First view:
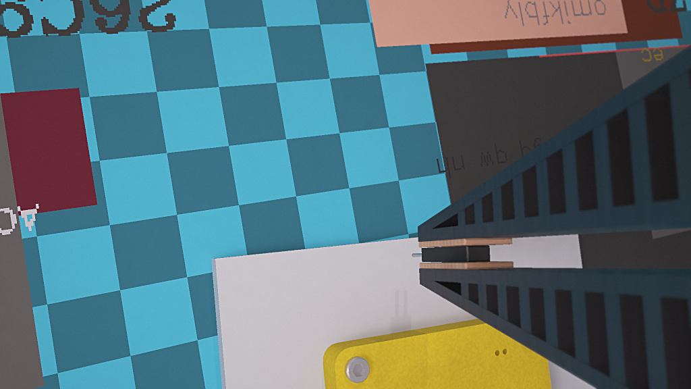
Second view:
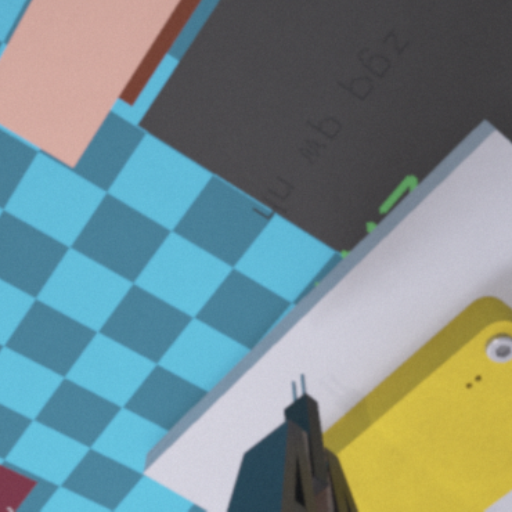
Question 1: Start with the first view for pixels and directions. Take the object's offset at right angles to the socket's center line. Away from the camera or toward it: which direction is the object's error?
Toward the camera.
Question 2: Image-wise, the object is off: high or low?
High
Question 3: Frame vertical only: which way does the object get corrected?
Toward the bottom
